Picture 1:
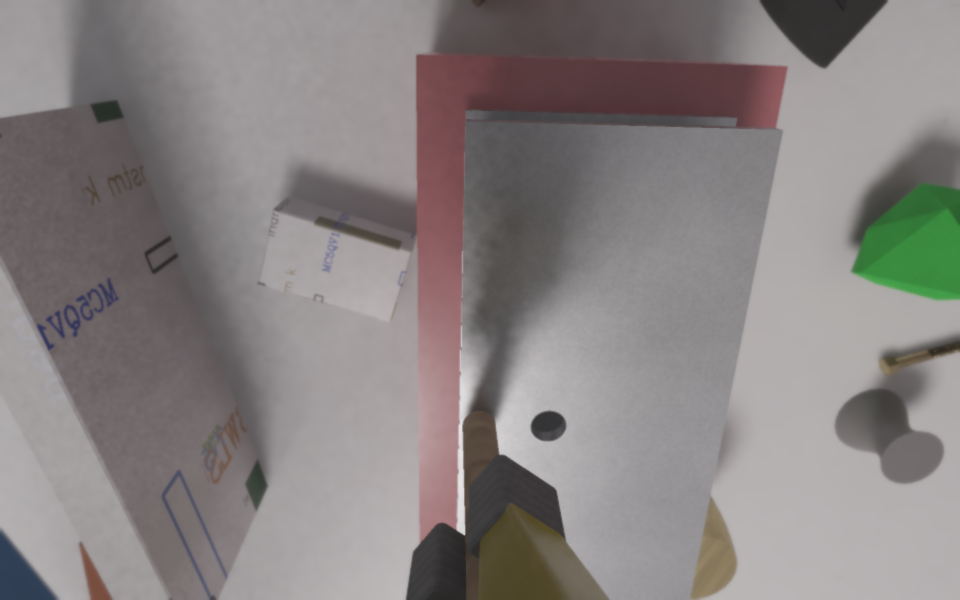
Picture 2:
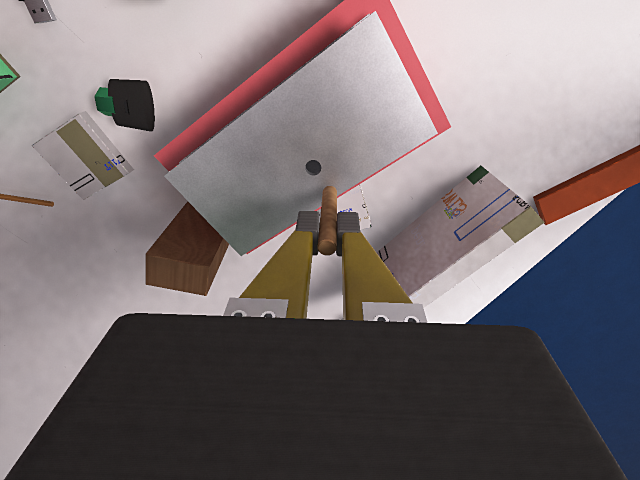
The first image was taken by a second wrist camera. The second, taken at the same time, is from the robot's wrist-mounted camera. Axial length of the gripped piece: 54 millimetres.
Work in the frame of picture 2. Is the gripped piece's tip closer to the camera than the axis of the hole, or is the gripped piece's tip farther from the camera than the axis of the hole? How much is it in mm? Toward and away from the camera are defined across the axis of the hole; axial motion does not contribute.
Farther, 12.8 mm
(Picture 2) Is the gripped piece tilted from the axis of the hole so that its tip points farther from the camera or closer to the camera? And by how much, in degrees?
Closer, 1 degree
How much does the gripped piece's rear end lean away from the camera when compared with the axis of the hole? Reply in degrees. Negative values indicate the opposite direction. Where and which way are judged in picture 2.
1
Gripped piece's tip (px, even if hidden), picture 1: (478, 424)
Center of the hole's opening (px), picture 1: (548, 426)
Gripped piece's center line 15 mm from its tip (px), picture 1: (481, 464)
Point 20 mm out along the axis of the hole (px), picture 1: (561, 484)
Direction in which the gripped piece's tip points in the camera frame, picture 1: [-0.04, -0.33, 0.94]
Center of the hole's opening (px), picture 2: (313, 167)
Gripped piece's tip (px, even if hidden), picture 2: (329, 192)
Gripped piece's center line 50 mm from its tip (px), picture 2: (327, 243)
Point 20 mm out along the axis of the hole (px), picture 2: (312, 182)
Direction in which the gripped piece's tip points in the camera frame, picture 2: [0.05, -0.52, 0.85]
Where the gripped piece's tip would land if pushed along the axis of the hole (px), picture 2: (329, 191)
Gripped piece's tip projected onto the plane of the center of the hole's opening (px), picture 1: (478, 424)
